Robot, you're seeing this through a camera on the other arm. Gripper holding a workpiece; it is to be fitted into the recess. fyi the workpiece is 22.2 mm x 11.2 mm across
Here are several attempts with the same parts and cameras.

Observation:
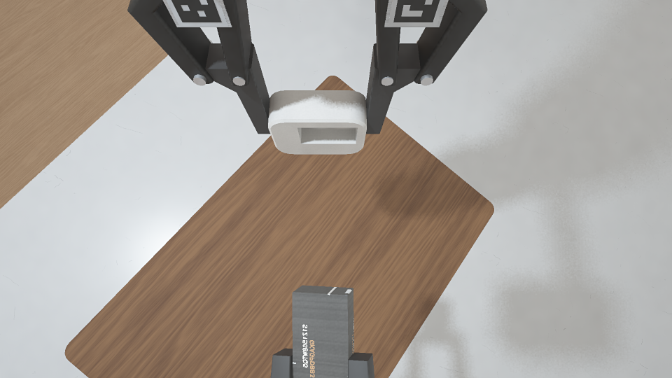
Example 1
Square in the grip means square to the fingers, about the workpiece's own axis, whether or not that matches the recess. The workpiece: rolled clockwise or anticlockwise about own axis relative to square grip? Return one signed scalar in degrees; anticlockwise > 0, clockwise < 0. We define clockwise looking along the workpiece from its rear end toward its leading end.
0
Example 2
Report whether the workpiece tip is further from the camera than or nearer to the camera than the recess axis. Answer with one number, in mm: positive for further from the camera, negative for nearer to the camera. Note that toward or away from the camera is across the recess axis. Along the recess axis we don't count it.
-7
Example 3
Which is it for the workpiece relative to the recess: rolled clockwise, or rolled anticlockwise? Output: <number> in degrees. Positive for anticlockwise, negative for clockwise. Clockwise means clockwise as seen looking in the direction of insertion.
14
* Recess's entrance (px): x=328, y=136
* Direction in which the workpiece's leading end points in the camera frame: [-0.01, -1.00, 0.04]

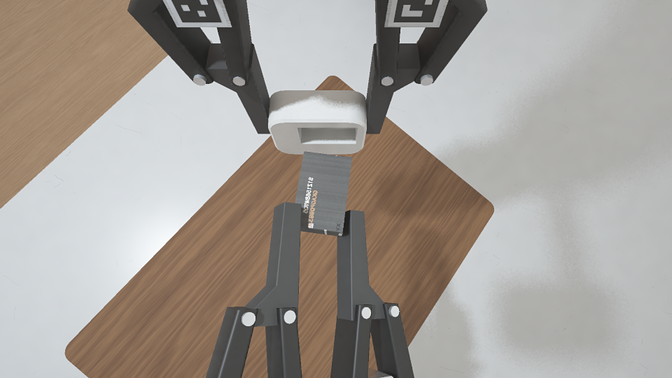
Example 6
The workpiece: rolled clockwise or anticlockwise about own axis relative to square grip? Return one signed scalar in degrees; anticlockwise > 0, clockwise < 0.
30
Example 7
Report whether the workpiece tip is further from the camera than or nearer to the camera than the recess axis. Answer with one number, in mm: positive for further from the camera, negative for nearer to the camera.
-2
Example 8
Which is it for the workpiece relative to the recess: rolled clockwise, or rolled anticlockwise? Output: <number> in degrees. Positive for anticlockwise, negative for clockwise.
0
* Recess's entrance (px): x=328, y=136
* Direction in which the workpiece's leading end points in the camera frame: [0.13, -0.95, 0.29]

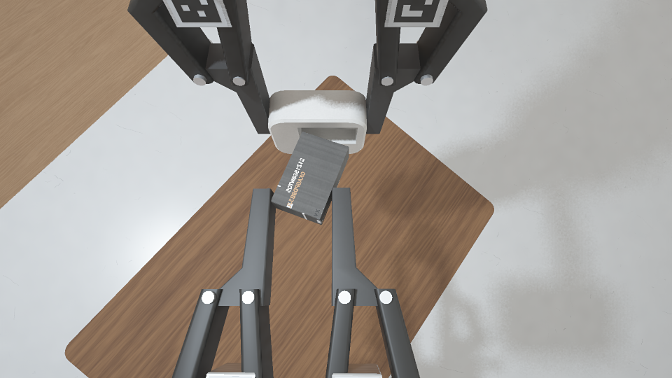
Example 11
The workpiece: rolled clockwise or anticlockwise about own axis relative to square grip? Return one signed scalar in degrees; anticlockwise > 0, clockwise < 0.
0
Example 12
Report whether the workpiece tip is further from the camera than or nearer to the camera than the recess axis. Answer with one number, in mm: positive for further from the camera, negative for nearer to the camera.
-8
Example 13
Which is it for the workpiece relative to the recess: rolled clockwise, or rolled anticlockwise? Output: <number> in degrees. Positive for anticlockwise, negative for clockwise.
2
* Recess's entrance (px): x=328, y=136
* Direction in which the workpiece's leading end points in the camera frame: [0.36, -0.89, 0.28]

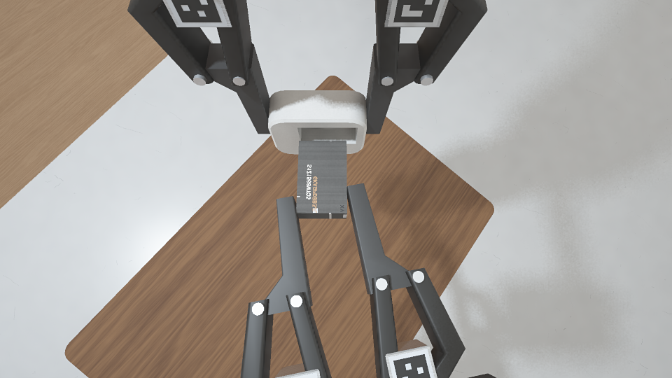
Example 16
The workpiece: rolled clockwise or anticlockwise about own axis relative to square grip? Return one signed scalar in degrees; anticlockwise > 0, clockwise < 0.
0
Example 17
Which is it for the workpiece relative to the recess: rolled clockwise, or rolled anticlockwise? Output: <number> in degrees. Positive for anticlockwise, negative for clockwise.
0
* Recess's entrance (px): x=328, y=136
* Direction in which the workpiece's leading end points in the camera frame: [0.00, -0.95, 0.31]

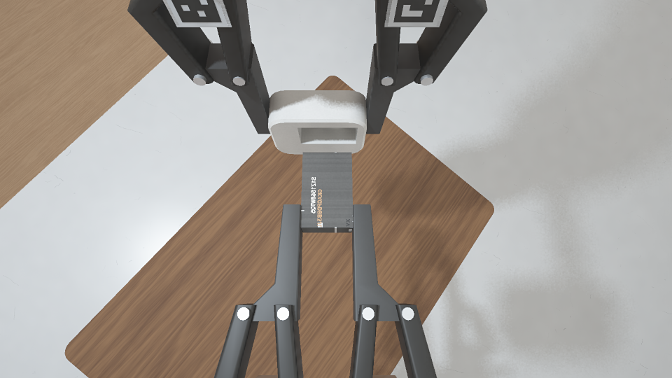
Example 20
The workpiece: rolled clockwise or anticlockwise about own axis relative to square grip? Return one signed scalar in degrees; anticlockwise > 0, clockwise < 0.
0
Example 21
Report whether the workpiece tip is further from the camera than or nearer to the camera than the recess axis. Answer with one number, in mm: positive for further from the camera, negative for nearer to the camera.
-3
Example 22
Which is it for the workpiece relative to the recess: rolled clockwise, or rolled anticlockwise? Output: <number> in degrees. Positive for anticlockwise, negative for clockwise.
0
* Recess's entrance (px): x=328, y=136
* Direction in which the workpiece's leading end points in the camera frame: [0.00, -0.95, 0.31]

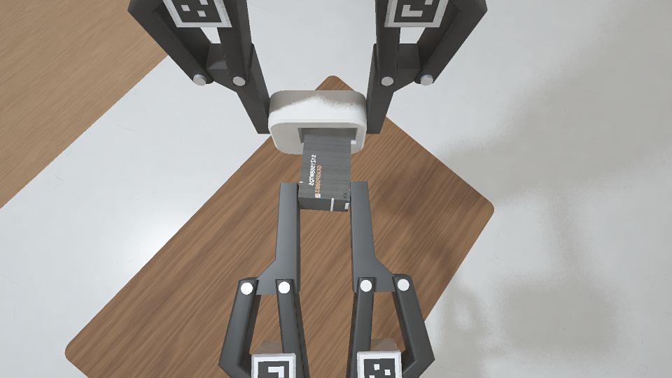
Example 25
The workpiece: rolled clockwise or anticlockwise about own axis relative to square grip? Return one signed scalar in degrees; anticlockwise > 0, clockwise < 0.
-4
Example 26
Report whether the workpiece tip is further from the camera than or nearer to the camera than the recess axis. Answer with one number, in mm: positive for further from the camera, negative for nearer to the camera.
3
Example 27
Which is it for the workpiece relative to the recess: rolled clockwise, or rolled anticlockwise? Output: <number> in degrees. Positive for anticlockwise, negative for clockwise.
-3
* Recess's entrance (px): x=328, y=136
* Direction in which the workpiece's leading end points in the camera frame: [0.04, -0.85, 0.52]

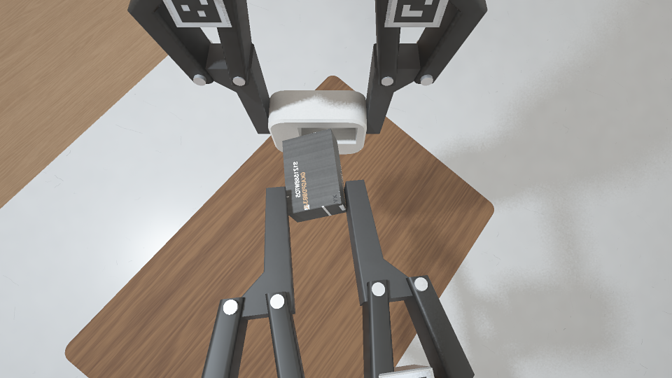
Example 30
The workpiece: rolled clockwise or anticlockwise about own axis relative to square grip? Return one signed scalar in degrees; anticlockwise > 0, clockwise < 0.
18
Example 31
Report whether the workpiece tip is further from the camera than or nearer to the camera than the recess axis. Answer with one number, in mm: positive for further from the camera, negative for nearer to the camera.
-11
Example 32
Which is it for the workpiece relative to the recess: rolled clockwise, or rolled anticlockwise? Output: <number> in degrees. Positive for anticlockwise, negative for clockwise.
14
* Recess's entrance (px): x=328, y=136
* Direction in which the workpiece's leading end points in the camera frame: [-0.12, -0.90, 0.42]

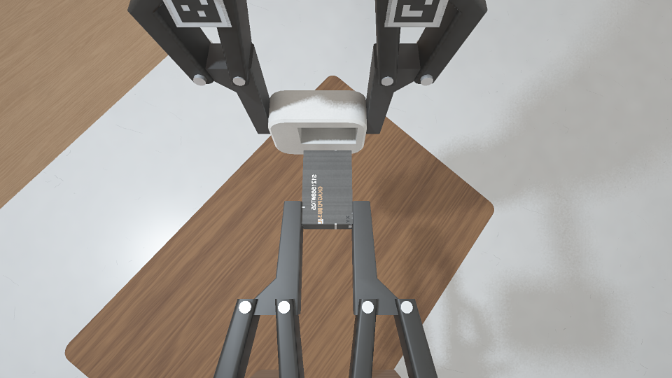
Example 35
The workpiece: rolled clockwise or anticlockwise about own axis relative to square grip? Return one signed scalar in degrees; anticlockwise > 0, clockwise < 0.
0
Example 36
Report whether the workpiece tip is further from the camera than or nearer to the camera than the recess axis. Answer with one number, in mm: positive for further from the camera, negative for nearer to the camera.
0
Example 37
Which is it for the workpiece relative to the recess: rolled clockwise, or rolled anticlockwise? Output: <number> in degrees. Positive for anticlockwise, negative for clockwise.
0
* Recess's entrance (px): x=328, y=136
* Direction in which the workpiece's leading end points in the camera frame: [0.00, -0.95, 0.31]
